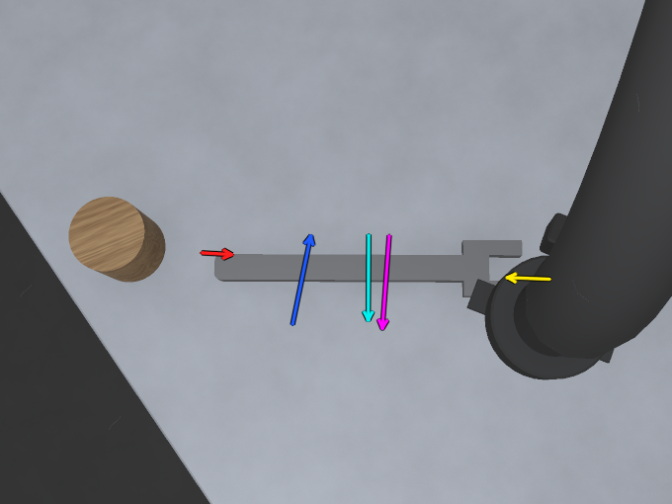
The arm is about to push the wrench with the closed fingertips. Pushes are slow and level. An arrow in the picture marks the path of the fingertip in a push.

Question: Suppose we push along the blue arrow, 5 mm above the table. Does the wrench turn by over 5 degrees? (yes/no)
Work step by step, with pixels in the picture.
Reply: The push goes from (292, 324) to (310, 236).
In the picture, it goes mostly up.
The center of mass is at (382, 268).
The push's line passes left of the center of mass.
Pushing up, left of the center of mass, turns it clockwise.
Answer: yes
